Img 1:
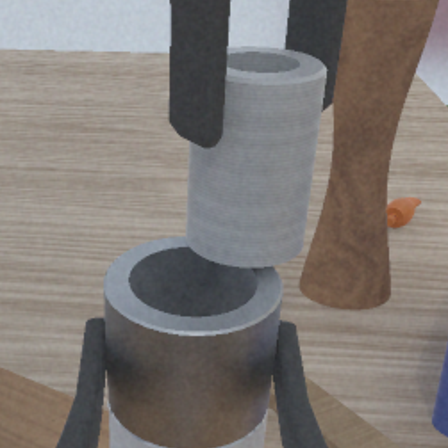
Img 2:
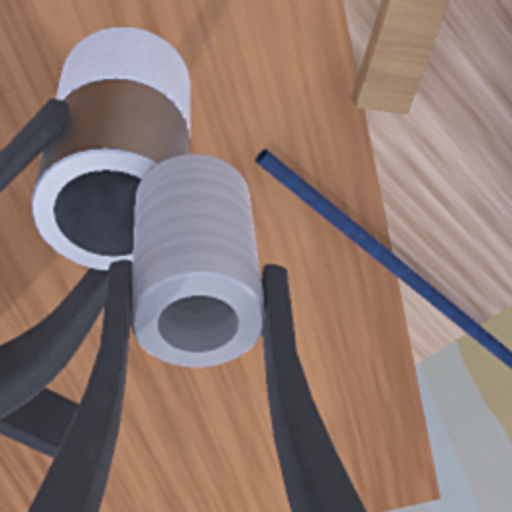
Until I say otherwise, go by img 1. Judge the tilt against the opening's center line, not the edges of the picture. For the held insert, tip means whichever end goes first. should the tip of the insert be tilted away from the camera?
yes
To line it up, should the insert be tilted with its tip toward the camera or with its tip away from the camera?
Tilt it 2° with its tip away from the camera.
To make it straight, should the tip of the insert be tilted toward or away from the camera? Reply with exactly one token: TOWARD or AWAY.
AWAY
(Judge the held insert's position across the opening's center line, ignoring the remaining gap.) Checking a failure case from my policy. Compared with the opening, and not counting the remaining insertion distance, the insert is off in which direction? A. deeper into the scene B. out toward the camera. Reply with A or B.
A
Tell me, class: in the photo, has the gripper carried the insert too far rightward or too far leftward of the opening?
It has carried it too far rightward.
